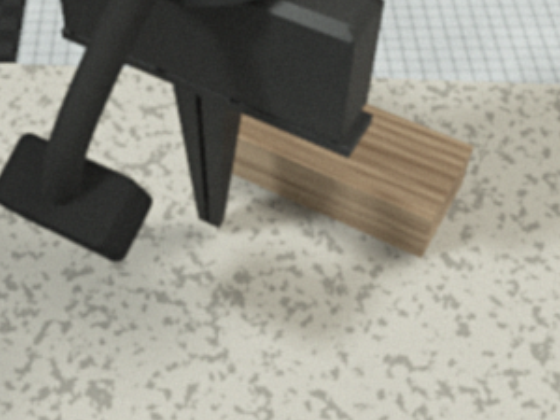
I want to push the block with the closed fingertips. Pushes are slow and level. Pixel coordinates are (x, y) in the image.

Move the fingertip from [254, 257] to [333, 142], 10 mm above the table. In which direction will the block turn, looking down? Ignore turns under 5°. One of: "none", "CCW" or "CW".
CW
